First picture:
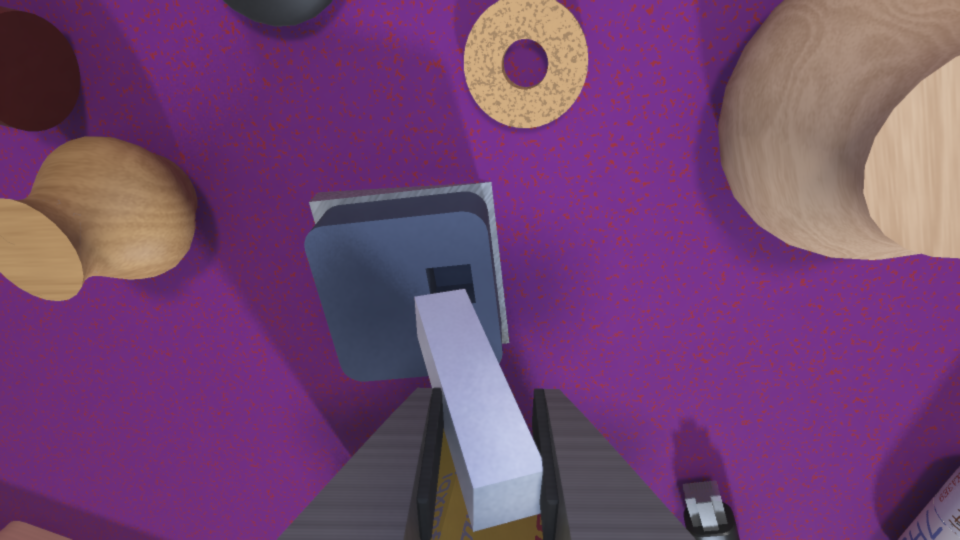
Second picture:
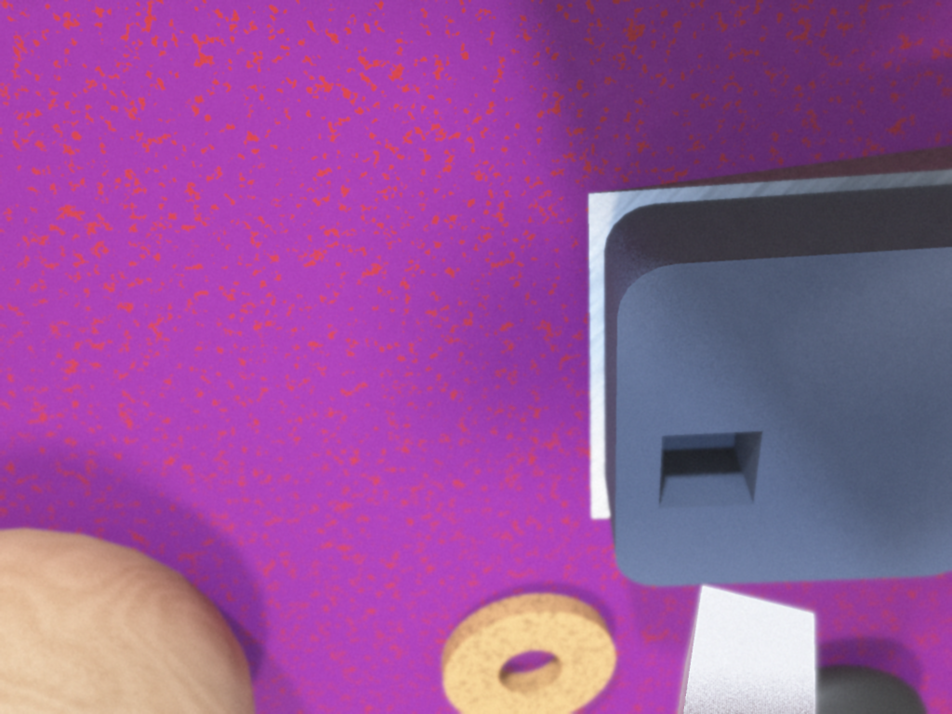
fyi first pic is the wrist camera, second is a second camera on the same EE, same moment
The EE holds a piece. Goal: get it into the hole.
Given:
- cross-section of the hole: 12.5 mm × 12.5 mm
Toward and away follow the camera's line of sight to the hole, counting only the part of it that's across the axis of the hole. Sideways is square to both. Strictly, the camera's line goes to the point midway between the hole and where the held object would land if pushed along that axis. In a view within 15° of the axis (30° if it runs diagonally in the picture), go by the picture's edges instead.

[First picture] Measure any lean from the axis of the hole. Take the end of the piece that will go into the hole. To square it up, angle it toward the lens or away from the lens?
Away from the lens
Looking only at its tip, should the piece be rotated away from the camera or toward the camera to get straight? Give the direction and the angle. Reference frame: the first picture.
Away from the camera, 3.8°
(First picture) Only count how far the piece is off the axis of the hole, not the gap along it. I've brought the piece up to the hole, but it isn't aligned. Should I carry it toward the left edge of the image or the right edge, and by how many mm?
The right edge, 1.6 mm
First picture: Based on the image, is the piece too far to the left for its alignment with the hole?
Yes
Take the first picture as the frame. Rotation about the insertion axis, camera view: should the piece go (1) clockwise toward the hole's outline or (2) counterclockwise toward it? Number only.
2
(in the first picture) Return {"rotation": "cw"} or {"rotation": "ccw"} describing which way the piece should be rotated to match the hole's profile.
{"rotation": "ccw"}
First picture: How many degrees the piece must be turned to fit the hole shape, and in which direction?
6.6° counterclockwise
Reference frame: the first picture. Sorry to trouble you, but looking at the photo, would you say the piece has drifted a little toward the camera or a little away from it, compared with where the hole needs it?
toward
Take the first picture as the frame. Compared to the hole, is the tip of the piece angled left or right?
Left.
